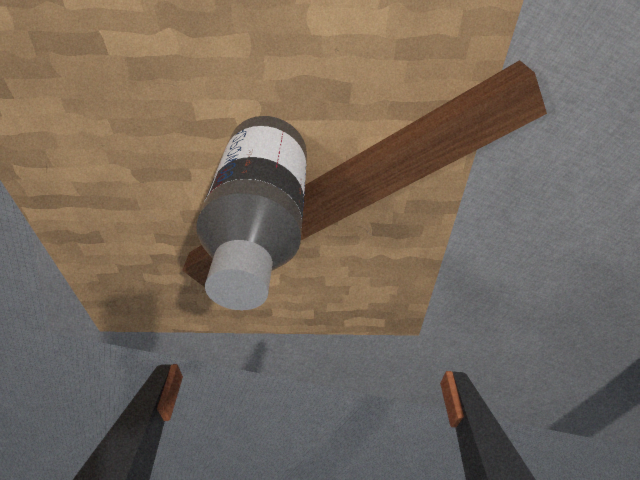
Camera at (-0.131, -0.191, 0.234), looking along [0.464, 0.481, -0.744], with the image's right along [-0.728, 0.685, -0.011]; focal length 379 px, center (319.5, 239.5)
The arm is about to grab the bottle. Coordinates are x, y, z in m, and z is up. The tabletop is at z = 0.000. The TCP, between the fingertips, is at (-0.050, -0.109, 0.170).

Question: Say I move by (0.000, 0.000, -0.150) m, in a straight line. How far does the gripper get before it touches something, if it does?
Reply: About 0.064 m
